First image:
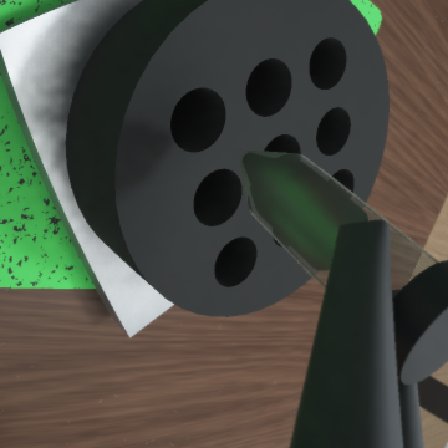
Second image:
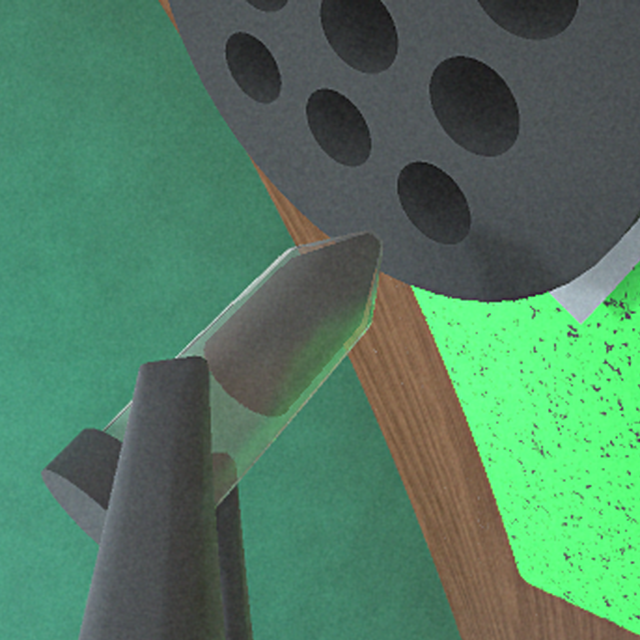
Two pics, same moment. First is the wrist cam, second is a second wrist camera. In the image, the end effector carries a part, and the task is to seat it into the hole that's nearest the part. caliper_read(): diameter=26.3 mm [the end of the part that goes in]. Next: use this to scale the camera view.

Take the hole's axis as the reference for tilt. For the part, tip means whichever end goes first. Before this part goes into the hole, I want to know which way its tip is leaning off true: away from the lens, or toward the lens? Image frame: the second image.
Away from the lens
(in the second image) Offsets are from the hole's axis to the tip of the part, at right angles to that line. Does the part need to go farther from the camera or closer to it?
Farther from the camera, by 8.2 mm.
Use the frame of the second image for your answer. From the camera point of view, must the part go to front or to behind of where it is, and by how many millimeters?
To behind, 8.2 mm
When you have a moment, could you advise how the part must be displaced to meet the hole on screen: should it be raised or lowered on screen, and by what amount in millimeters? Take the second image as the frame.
Lowered, 1.4 mm
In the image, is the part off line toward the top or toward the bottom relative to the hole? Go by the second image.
Toward the top
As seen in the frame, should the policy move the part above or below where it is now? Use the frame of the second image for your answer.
Below
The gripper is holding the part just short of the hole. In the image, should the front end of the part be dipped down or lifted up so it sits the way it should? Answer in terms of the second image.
down
